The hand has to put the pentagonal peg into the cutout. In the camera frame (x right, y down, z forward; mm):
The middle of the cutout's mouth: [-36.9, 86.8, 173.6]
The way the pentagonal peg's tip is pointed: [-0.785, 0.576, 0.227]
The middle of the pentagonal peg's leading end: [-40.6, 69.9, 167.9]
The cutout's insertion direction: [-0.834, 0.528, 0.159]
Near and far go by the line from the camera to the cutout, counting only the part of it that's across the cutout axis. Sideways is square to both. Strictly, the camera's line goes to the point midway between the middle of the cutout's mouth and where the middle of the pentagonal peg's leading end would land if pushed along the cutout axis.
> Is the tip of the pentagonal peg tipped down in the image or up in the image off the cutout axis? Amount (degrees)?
3 deg down
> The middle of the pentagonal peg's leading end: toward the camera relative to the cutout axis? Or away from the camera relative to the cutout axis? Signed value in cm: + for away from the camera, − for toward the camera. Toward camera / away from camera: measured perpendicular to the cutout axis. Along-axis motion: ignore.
-0.9
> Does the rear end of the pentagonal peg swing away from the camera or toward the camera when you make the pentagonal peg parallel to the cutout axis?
Away
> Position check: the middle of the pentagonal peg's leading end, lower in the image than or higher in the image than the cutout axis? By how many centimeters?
1.4 cm higher
